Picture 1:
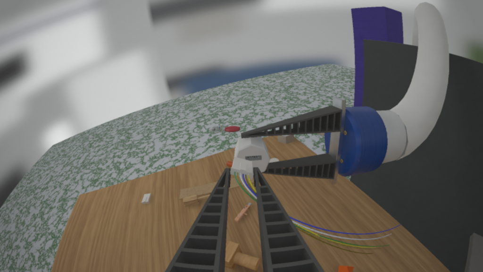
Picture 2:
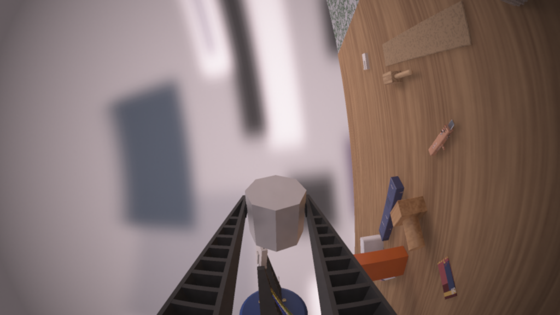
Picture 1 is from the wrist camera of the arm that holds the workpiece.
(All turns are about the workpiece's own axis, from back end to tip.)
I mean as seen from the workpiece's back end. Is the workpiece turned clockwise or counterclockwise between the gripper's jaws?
clockwise
